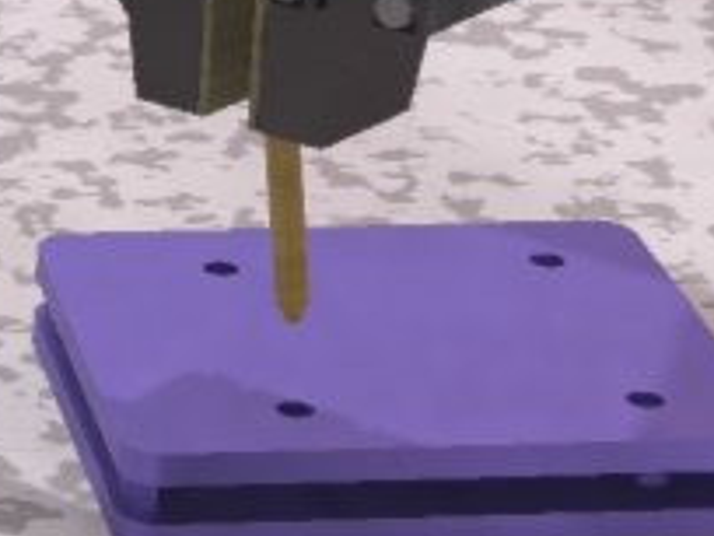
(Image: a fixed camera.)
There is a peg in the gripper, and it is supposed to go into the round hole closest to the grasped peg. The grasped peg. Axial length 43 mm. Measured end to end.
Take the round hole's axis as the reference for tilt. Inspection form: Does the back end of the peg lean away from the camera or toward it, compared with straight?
The back end leans 7° away from the camera.

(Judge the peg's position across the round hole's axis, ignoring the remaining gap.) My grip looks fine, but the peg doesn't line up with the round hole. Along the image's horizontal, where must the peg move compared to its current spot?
To the right of it.

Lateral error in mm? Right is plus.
-1.1 mm

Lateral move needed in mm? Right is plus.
1.1 mm

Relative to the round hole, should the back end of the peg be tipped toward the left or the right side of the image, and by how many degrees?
Toward the right side, 8 degrees

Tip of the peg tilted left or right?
Right
